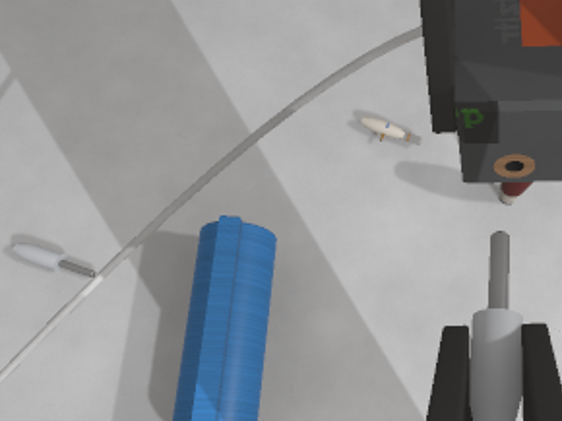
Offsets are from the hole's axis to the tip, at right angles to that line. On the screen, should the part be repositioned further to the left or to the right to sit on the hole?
It should be repositioned further to the right.
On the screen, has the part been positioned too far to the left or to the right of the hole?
It has been positioned too far to the left.
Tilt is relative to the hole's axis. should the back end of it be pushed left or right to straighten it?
right
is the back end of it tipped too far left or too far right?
left
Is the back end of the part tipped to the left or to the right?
left
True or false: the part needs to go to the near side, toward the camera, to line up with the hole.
True
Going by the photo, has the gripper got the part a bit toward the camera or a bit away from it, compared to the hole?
A bit away from the camera, 1.5 mm.
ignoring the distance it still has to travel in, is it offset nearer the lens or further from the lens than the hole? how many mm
further from the lens, 1.5 mm
